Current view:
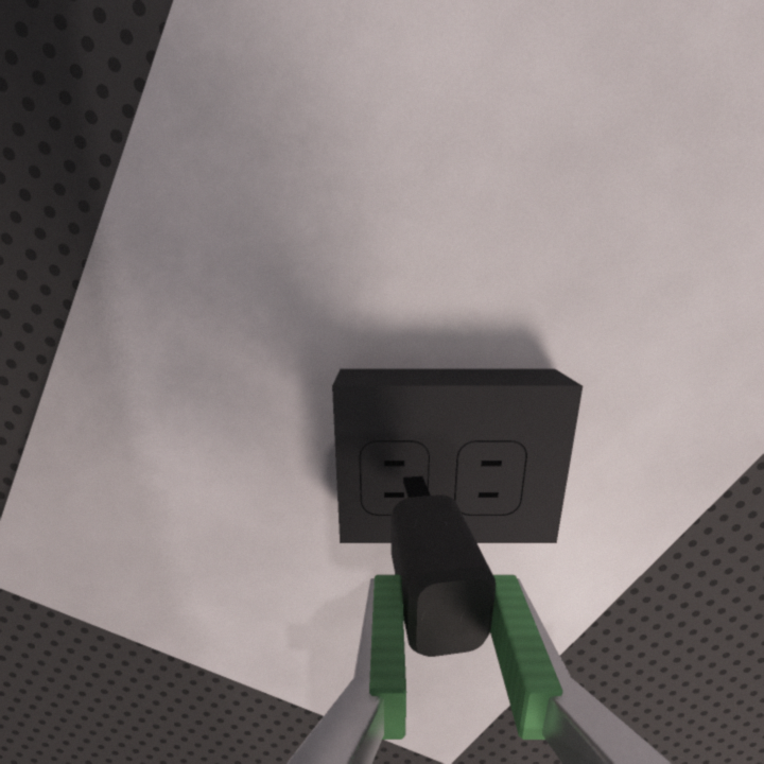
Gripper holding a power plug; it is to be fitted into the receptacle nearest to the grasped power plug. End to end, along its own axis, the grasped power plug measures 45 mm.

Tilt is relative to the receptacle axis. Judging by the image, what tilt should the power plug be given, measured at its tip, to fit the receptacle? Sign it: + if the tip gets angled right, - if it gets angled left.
8°
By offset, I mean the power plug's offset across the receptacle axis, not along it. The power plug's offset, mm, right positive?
6 mm
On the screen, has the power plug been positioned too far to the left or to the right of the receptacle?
It has been positioned too far to the right.
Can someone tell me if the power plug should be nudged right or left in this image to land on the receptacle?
It should be nudged left.
